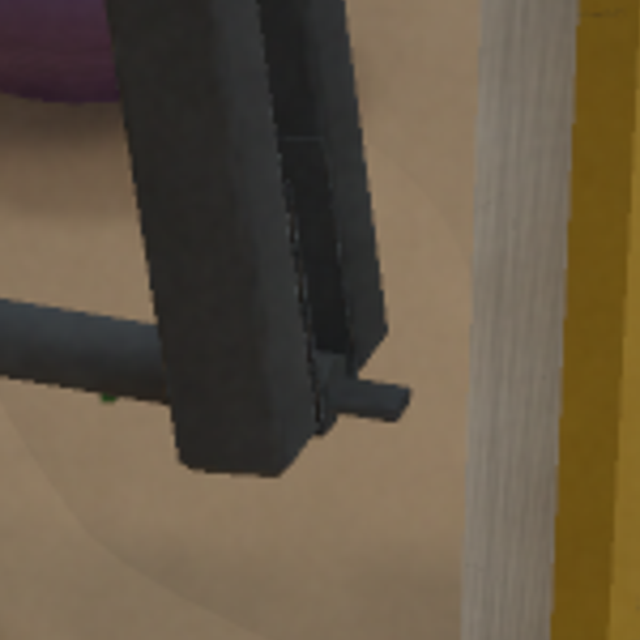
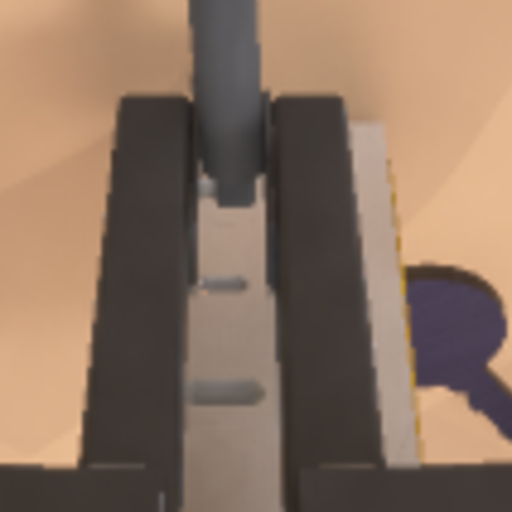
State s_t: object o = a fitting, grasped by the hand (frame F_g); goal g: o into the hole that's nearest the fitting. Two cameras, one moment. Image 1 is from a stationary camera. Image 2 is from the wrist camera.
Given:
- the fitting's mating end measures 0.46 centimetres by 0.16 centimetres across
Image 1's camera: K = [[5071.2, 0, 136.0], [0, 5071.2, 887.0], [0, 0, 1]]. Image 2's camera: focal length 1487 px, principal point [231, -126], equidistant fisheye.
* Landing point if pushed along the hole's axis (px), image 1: [516, 428]
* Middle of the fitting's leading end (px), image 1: [403, 405]
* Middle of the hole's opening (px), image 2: [223, 284]
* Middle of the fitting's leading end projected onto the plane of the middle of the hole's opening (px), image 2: [236, 259]
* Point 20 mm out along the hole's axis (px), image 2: [222, 162]
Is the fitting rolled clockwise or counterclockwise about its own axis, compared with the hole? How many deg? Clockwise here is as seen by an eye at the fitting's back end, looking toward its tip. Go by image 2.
Can't tell exactly from this view: probably between 13° clockwise and 15° counterclockwise. A closer look or another angle would help.
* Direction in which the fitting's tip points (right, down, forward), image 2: [0.05, 0.83, 0.55]
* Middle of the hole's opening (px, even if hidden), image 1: [512, 396]
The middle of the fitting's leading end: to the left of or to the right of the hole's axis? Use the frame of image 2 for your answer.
Right
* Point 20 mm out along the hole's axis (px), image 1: [278, 349]
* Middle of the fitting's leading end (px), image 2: [236, 202]
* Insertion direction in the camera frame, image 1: [0.92, 0.22, -0.32]
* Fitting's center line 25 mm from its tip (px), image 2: [224, 32]
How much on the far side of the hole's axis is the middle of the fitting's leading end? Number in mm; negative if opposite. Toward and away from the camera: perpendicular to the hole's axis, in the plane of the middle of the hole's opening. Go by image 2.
3.8
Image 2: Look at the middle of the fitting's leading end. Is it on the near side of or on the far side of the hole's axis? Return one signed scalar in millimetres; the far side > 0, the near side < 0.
3.8
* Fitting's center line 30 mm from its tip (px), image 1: [56, 347]
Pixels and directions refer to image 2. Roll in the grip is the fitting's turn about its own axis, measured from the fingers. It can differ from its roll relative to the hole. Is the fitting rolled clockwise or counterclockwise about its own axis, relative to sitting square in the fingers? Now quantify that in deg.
Hard to tell from this view: probably between 9° clockwise and 20° counterclockwise. I'd look again from closer, or from another side.
